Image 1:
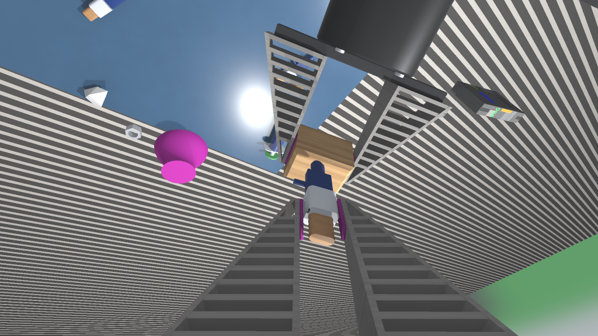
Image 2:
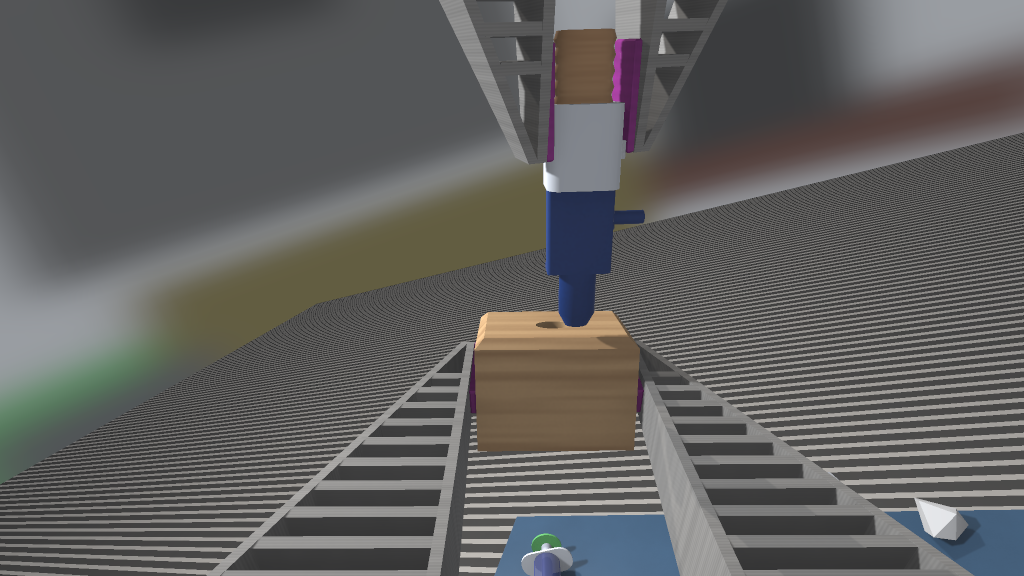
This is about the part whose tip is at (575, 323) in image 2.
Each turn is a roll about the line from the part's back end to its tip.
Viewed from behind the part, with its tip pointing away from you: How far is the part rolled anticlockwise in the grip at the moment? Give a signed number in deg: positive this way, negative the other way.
-19
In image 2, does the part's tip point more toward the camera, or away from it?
Away
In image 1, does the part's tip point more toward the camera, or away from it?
Away
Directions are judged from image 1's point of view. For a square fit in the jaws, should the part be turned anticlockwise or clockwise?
Anticlockwise
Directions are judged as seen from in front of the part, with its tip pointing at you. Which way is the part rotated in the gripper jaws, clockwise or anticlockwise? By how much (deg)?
Anticlockwise, 19 deg
